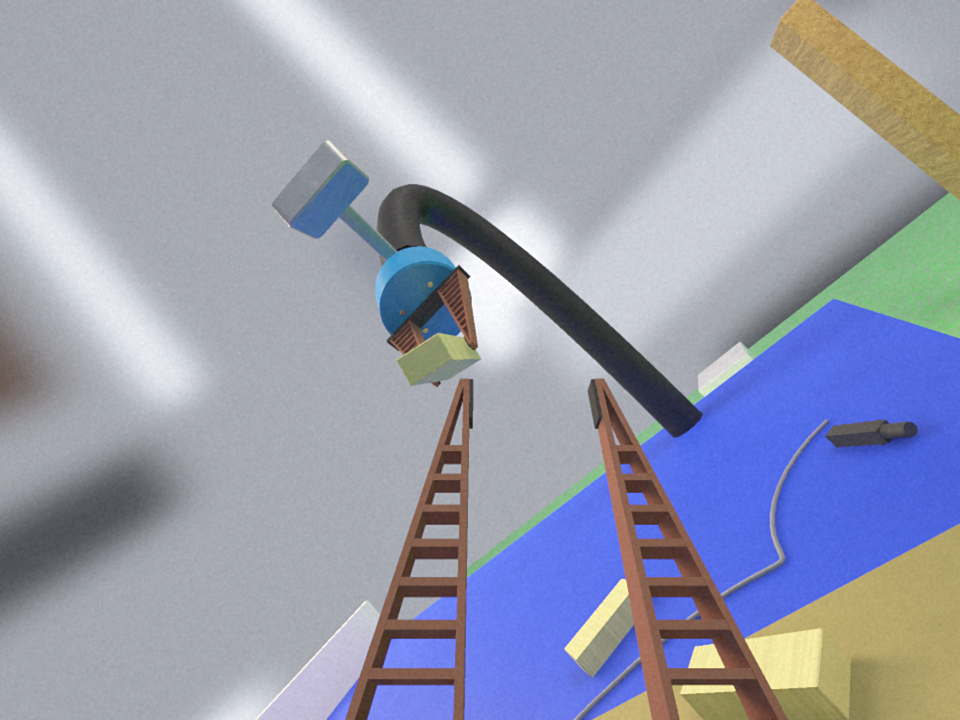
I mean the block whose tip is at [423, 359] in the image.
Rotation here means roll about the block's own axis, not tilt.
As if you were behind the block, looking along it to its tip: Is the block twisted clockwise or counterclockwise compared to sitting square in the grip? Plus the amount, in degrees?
12.9° counterclockwise

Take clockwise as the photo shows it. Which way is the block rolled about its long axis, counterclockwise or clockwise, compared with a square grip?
Clockwise

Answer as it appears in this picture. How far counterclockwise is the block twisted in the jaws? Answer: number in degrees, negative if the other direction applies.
-12.9

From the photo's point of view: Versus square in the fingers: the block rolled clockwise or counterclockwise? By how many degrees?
12.9° clockwise
